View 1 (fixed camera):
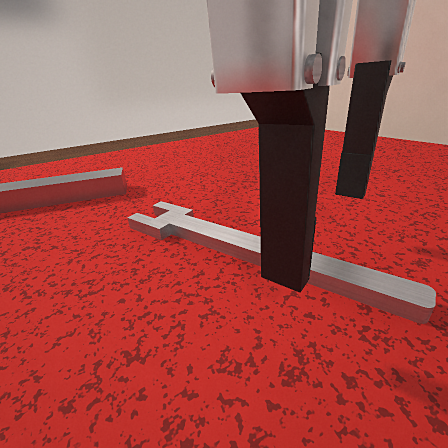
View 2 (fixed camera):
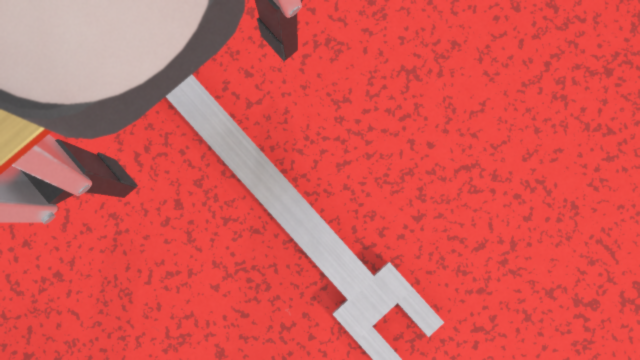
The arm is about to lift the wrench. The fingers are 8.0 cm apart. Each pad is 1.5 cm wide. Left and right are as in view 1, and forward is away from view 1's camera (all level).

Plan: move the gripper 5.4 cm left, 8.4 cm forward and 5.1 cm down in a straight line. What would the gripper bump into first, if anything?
The table
